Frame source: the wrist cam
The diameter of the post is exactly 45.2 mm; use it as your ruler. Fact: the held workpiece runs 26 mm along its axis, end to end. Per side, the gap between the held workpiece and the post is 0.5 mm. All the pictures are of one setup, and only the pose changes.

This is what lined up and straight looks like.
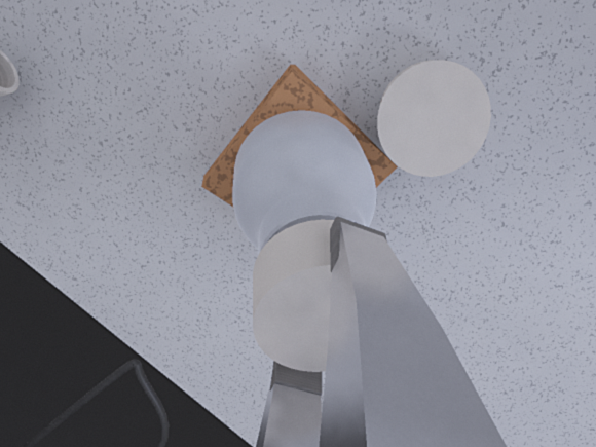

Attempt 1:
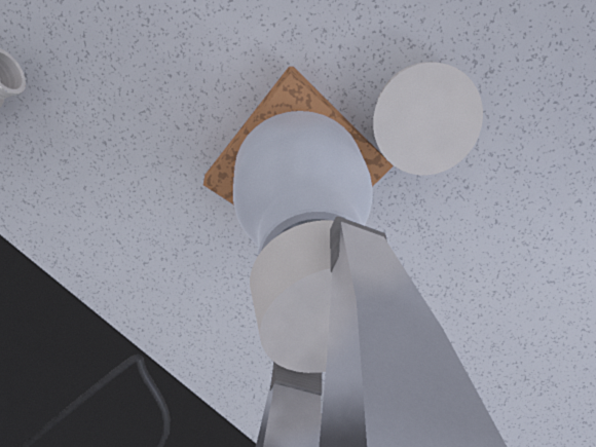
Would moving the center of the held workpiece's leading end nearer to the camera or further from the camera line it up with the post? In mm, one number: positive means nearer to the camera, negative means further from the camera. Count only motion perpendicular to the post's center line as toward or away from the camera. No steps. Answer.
-2.6
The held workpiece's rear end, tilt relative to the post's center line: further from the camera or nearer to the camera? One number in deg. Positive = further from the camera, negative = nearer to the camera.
2
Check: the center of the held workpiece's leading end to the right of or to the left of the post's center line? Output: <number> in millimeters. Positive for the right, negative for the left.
-0.7
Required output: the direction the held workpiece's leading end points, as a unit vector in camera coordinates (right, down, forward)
[-0.26, -0.63, 0.74]

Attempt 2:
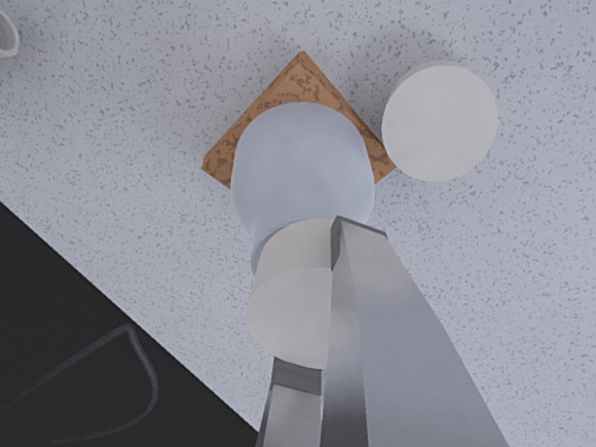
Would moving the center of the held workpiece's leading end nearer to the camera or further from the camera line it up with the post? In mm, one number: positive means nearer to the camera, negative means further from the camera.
-4.5
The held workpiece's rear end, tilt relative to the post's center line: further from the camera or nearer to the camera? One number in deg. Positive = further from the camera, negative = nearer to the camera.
-4
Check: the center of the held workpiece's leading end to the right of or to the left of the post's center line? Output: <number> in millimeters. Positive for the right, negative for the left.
6.4
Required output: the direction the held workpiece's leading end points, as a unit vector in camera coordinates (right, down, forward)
[0.05, -0.66, 0.75]

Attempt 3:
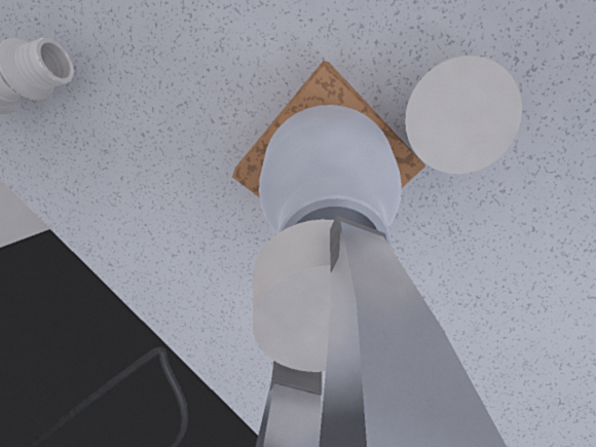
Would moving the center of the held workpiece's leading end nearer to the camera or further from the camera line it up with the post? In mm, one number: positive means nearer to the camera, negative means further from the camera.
4.2
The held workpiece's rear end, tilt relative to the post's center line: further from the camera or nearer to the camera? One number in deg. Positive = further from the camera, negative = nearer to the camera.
3
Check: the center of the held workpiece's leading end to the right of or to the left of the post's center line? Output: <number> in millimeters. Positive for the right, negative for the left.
-6.2
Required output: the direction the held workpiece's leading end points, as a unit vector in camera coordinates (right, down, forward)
[-0.13, -0.63, 0.77]

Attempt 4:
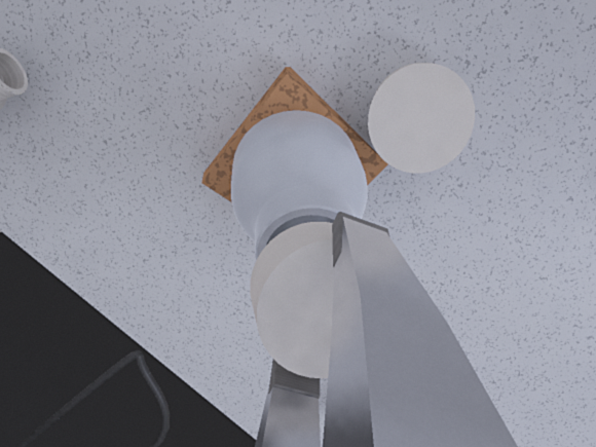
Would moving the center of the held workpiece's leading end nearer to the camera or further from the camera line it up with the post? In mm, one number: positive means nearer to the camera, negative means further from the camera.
0.4
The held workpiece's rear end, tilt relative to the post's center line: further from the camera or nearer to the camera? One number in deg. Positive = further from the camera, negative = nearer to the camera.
-19
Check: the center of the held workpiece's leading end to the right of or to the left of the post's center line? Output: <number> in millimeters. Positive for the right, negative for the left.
0.1
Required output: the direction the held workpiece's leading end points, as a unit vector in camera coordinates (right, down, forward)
[-0.24, -0.32, 0.92]

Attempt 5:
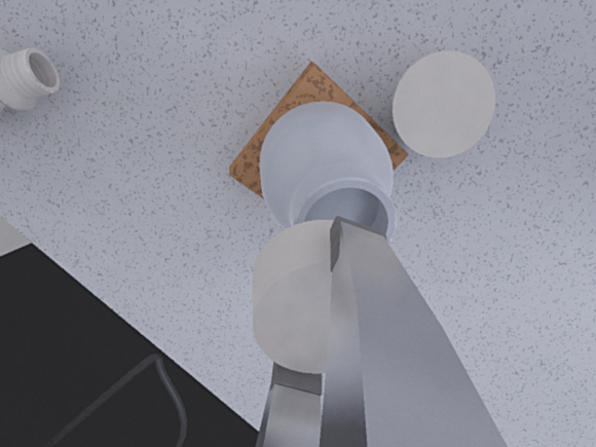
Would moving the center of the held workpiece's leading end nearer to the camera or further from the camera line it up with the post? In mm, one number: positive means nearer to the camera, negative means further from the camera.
0.5
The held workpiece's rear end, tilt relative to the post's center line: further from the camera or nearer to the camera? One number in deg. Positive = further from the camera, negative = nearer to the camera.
1
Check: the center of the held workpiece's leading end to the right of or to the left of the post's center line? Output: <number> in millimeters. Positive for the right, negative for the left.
-16.4
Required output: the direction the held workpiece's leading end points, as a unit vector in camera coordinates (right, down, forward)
[-0.14, -0.59, 0.80]

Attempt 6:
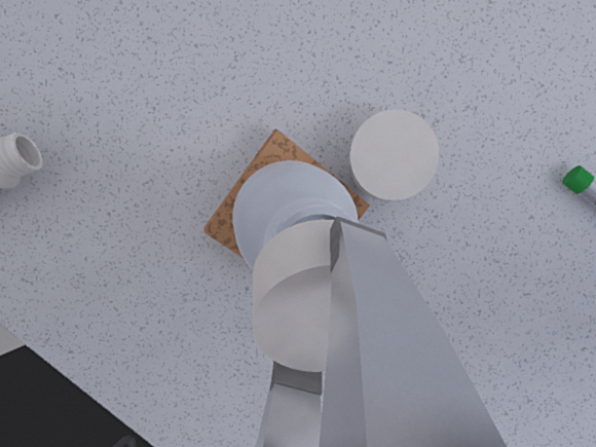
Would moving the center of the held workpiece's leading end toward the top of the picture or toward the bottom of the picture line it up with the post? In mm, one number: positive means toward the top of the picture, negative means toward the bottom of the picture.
-2.4
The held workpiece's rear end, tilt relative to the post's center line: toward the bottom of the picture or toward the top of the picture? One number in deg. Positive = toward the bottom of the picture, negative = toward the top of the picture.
19
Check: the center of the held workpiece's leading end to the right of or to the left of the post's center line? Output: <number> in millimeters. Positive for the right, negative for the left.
-7.2
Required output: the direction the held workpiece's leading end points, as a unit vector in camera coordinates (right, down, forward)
[-0.13, -0.63, 0.77]

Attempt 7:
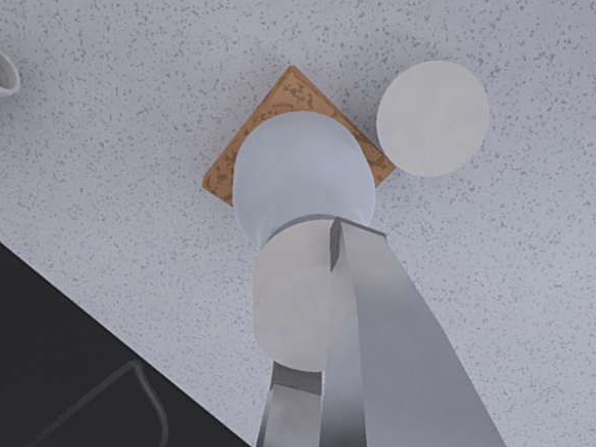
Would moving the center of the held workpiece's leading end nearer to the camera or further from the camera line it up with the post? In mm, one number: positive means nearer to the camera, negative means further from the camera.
0.0
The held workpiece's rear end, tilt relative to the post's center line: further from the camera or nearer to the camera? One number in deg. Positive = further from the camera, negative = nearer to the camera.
0
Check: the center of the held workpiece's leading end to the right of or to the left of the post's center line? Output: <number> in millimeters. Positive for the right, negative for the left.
0.2
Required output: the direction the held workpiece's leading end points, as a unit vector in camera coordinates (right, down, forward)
[-0.13, -0.63, 0.77]
